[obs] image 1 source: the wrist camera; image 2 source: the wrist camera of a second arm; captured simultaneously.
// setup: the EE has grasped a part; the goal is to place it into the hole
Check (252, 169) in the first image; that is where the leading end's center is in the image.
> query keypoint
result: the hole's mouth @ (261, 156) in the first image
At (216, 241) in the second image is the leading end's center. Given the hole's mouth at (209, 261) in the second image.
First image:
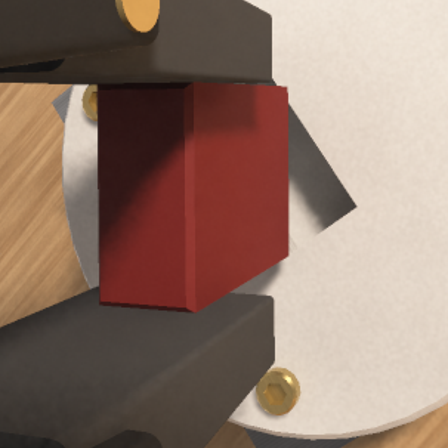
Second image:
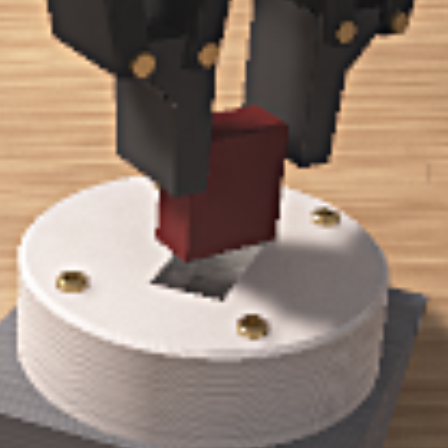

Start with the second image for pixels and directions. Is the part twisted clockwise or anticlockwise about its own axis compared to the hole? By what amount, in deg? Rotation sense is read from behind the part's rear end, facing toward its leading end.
clockwise, 35°
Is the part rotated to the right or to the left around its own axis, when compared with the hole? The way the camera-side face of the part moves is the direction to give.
left
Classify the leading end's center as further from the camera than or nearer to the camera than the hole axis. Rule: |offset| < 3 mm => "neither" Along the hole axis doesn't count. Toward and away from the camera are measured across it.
neither
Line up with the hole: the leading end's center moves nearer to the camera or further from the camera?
nearer
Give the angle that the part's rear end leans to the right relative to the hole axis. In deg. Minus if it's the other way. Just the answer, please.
1
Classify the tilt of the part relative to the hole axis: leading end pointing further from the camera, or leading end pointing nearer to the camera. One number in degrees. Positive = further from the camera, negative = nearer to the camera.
-1
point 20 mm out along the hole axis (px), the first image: (196, 166)
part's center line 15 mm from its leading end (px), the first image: (203, 182)
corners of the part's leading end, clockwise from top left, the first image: (220, 92), (285, 91), (286, 249), (221, 246)
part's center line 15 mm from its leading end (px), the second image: (222, 179)
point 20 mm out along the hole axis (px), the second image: (215, 179)
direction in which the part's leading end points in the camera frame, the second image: [-0.09, 0.93, 0.35]
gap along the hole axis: 4 mm
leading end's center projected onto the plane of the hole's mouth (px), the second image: (214, 258)
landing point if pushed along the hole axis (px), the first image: (264, 167)
